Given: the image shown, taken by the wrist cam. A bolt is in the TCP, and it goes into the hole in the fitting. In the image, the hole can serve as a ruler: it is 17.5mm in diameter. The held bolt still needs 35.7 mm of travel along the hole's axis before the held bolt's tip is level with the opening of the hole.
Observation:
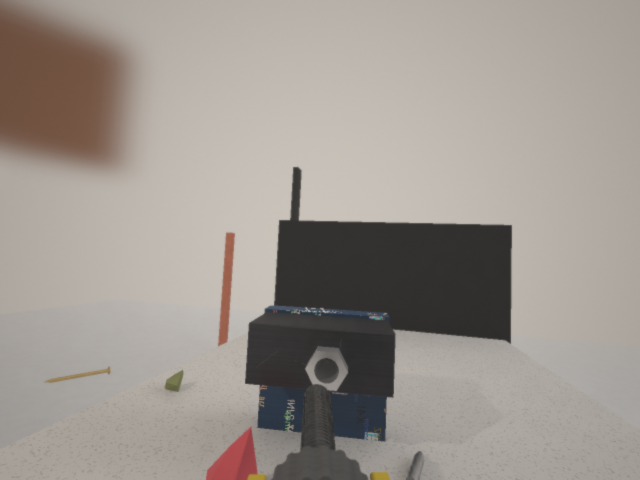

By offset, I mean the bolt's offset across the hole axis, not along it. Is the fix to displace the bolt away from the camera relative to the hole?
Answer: No
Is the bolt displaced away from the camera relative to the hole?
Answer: Yes
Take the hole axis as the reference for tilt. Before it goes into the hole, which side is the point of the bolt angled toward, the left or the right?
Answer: It's angled toward the left.
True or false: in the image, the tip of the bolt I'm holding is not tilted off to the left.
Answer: False
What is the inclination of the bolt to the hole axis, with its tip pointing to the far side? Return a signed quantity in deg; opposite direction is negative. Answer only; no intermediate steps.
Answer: -2
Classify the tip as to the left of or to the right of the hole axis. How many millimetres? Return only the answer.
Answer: Left, 2.5 mm
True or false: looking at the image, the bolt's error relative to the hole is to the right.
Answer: False
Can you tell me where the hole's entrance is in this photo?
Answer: (326, 370)
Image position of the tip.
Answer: (316, 396)
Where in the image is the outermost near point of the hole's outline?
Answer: (329, 358)
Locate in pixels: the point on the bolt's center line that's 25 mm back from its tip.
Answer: (317, 420)
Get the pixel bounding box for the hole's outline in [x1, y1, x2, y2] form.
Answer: [314, 358, 338, 383]
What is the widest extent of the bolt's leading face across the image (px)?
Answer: 24 px
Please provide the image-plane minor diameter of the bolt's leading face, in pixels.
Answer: 24 px
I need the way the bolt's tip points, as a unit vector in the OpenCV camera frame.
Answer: [0.00, 0.01, 1.00]
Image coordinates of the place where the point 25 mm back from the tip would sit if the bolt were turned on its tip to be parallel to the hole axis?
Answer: (312, 416)
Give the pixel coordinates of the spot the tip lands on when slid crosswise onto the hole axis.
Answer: (322, 390)
